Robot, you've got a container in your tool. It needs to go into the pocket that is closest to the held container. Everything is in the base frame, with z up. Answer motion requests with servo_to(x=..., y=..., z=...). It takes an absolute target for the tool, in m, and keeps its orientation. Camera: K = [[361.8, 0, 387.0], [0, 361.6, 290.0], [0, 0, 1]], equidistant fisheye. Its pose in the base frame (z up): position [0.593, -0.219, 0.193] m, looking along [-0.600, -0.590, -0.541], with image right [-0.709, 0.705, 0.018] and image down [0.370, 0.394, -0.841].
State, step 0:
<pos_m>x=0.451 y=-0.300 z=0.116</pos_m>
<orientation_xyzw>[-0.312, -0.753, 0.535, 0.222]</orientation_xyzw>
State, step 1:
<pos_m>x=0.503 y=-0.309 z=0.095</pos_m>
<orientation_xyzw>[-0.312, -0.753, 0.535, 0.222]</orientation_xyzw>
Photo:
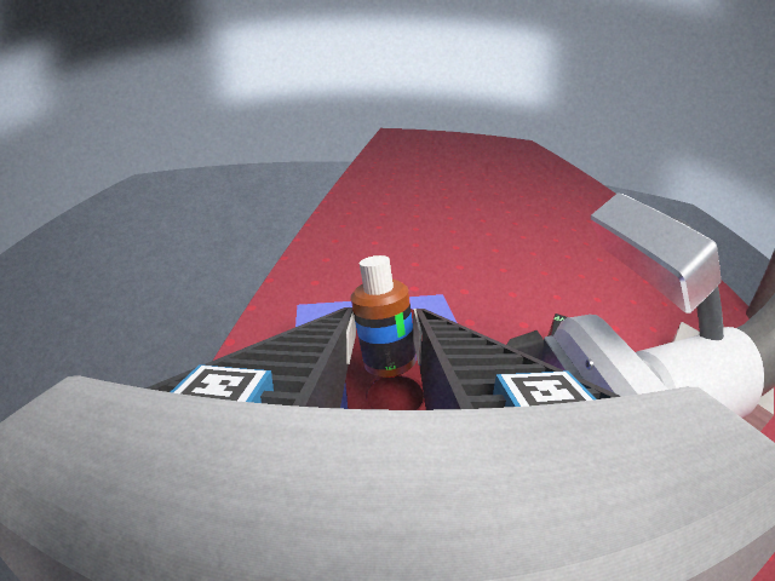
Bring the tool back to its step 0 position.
servo_to(x=0.451, y=-0.300, z=0.116)
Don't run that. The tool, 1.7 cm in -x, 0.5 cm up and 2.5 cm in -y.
servo_to(x=0.486, y=-0.334, z=0.100)
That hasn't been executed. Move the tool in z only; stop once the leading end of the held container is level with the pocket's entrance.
servo_to(x=0.503, y=-0.309, z=0.077)
